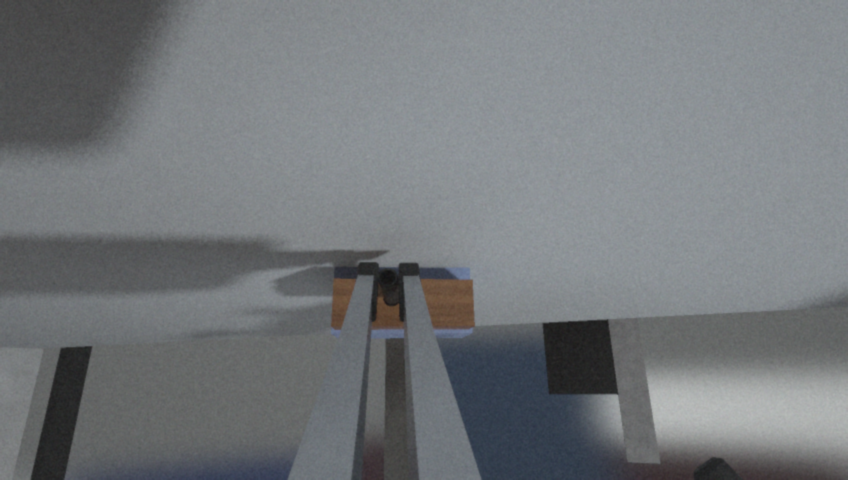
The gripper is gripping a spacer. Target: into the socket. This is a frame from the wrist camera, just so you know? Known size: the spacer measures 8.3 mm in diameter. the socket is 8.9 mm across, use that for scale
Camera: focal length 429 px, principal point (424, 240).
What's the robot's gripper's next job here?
Tilt the spacer's rear end 4° to the right and 4° toward the bottom of the picture, pivoting on its tip. Then push it straight in.
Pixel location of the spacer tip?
(392, 295)
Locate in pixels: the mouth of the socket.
(391, 297)
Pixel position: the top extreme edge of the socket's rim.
(392, 288)
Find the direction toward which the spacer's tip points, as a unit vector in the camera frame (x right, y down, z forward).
[-0.01, 0.36, 0.93]
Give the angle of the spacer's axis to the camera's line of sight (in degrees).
14°
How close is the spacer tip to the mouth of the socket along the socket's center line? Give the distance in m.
Unclear when looking along the axis: about 0.0000 to 0.0090 m. A side view would help.
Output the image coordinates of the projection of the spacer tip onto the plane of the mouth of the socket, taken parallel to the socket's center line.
(392, 297)
